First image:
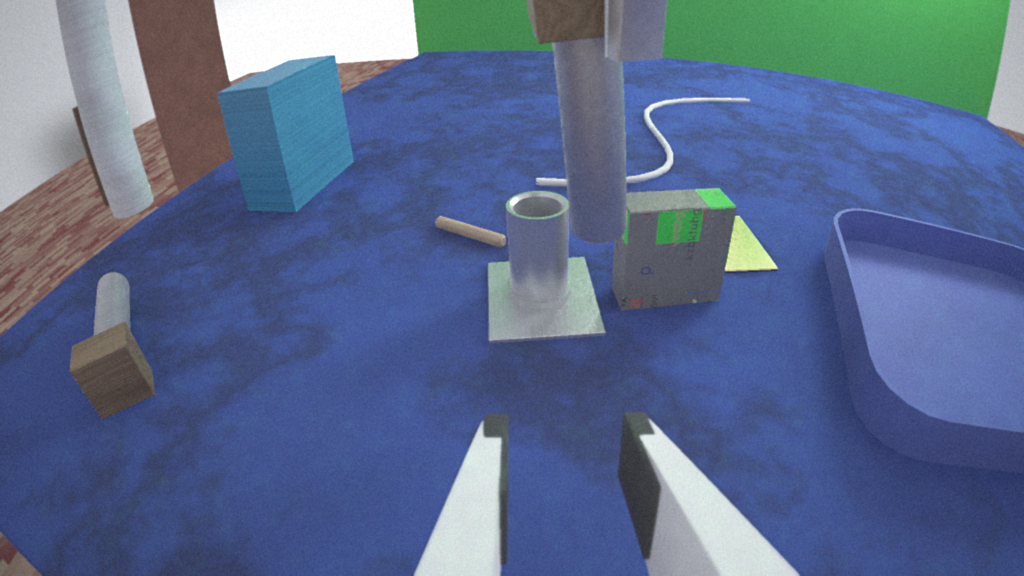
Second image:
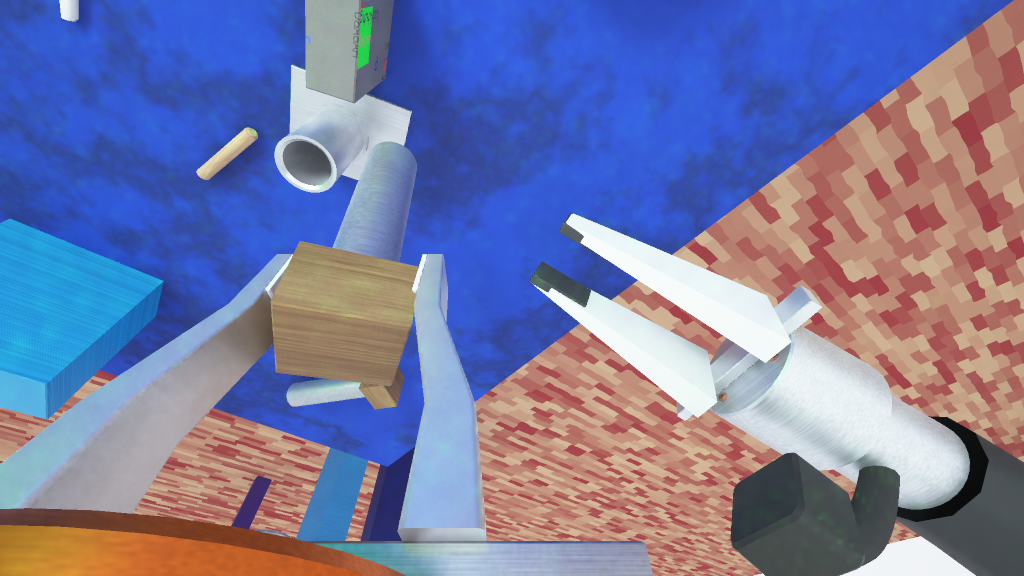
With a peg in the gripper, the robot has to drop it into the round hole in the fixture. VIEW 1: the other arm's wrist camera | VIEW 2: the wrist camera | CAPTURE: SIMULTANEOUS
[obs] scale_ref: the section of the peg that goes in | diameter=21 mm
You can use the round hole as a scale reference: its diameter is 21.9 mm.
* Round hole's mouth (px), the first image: (537, 204)
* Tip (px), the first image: (598, 229)
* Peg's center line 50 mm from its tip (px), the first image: (591, 106)
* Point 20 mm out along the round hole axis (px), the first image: (536, 162)
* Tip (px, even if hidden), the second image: (393, 162)
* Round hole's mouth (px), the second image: (306, 165)
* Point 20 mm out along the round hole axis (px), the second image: (286, 183)
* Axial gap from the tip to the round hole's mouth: 7.7 mm
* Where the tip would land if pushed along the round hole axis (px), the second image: (397, 155)
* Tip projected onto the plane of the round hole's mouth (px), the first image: (598, 247)
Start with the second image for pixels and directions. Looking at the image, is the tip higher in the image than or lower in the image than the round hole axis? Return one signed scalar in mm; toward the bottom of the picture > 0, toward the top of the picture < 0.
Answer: -4.6
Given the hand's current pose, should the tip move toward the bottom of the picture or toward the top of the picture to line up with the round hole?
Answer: Down
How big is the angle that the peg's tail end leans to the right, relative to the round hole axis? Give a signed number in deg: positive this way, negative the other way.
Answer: 3.9
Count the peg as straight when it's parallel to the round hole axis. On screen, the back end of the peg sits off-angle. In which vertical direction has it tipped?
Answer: Down
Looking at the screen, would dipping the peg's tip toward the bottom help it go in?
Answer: Yes
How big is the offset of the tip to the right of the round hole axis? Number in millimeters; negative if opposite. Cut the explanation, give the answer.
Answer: 43.7
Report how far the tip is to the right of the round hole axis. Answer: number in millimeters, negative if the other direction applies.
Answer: 43.7
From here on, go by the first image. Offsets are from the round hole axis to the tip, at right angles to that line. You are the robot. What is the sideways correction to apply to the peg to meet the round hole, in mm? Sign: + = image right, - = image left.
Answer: -24.9 mm
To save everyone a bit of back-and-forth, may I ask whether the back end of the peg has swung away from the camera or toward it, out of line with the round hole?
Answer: Toward
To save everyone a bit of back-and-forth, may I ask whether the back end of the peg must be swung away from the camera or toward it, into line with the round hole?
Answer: Away
